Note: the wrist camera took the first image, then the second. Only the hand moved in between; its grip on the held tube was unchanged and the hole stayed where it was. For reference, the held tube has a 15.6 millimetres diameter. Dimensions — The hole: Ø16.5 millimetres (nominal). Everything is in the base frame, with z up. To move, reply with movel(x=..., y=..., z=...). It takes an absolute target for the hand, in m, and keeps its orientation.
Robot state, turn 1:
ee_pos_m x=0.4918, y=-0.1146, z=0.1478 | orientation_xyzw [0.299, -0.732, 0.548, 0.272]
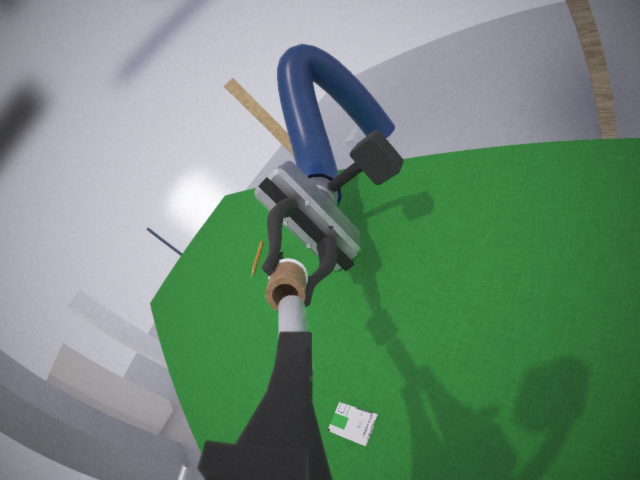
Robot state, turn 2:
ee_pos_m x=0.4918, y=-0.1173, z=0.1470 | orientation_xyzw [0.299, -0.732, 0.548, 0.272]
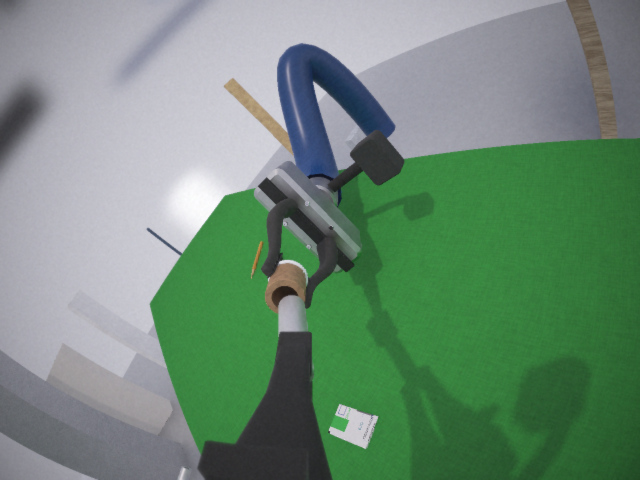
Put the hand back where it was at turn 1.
movel(x=0.4918, y=-0.1146, z=0.1478)
